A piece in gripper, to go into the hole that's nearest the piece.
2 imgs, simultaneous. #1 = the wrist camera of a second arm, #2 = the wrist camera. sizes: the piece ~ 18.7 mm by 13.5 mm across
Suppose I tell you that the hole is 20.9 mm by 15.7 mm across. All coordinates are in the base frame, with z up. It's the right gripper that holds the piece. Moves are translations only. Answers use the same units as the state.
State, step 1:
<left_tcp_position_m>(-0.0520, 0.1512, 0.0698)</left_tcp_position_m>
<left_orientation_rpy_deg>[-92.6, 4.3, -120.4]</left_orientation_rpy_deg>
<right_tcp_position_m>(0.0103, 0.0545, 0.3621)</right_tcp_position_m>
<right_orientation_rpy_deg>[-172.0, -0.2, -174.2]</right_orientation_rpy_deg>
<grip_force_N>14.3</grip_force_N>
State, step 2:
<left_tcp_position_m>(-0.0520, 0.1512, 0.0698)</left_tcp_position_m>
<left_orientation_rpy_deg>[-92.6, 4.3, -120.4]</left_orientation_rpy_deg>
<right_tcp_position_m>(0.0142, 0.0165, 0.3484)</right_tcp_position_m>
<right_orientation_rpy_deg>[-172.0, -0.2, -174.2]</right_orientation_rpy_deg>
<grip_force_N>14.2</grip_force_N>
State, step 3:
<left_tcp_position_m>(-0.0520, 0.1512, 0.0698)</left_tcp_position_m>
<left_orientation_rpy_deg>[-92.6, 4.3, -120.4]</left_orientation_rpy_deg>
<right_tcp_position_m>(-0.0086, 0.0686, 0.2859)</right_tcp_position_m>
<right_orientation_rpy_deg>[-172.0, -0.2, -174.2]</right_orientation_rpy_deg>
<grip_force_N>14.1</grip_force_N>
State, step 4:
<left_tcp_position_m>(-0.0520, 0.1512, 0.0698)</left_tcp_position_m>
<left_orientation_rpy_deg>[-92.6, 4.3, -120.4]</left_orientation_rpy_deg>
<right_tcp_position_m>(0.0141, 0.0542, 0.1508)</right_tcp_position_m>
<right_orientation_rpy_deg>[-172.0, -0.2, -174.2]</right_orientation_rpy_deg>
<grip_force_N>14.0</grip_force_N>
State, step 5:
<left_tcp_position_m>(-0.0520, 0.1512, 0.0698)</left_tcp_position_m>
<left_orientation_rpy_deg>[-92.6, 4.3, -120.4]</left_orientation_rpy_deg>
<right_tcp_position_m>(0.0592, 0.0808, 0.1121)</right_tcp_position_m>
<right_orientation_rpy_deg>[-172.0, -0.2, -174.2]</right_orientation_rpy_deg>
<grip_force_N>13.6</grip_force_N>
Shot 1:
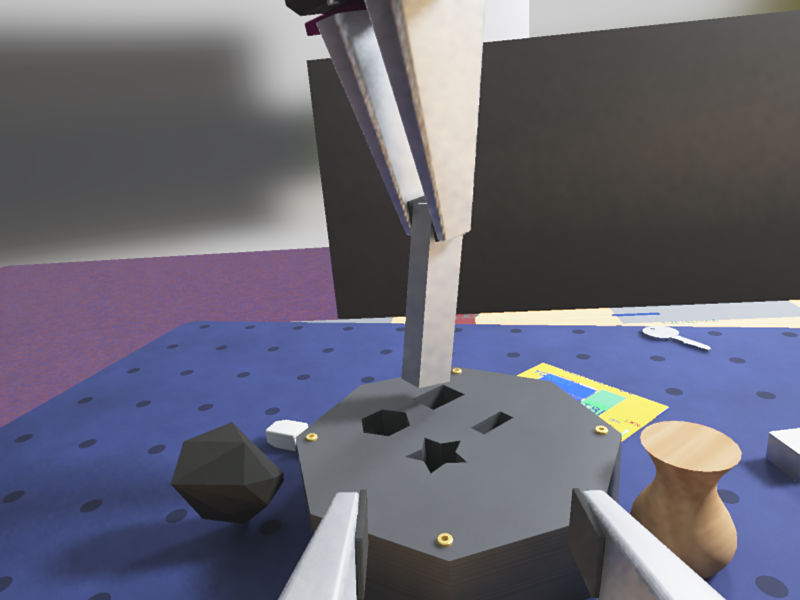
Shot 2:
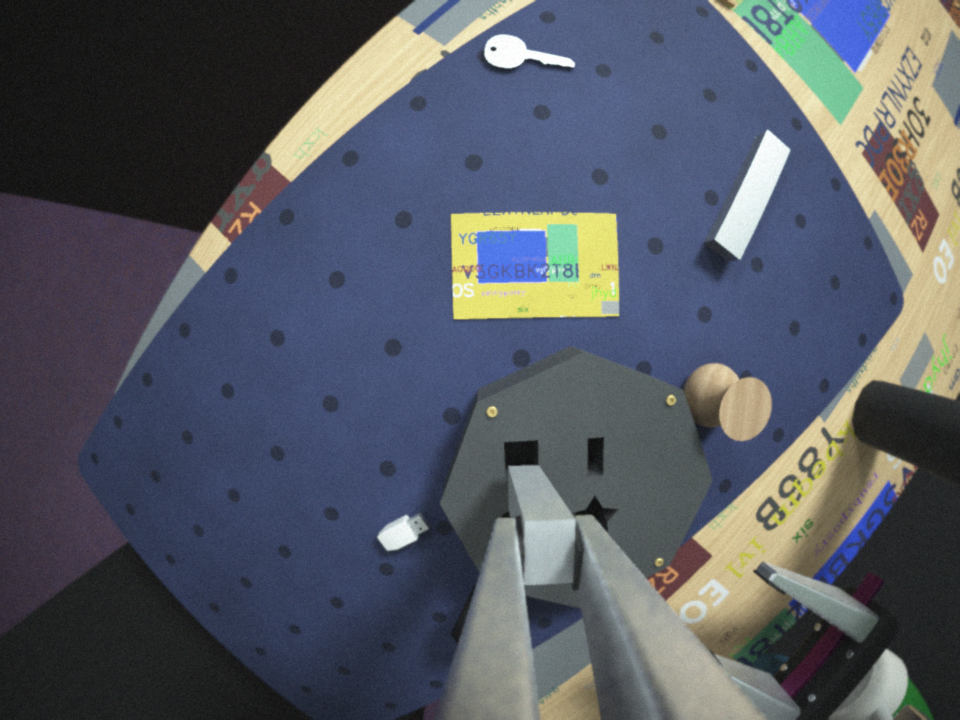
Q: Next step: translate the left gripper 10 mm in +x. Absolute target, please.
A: (-0.0420, 0.1512, 0.0698)
